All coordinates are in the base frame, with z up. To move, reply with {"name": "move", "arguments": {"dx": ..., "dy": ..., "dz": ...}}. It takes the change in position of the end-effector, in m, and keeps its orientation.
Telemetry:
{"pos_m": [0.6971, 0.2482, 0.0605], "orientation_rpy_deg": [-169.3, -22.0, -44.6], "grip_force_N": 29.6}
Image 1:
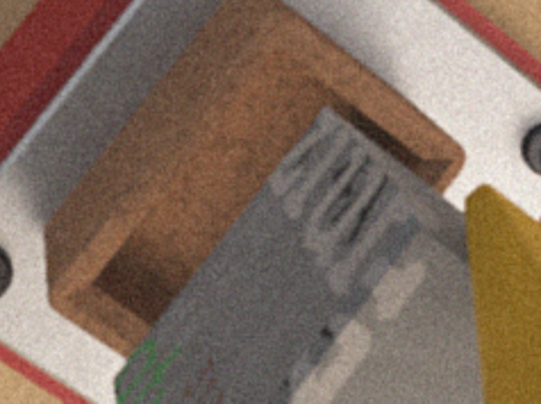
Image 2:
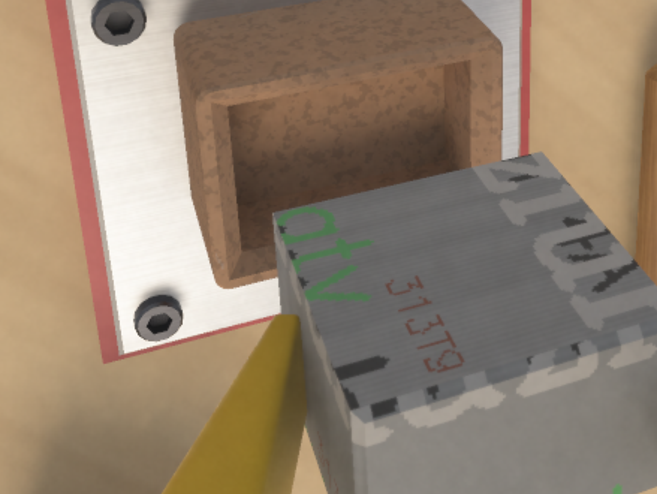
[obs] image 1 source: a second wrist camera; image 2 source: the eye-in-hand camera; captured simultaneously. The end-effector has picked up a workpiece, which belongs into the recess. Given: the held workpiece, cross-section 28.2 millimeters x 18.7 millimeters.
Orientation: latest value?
[-169.3, -22.0, -44.6]

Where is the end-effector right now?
[0.6971, 0.2482, 0.0605]
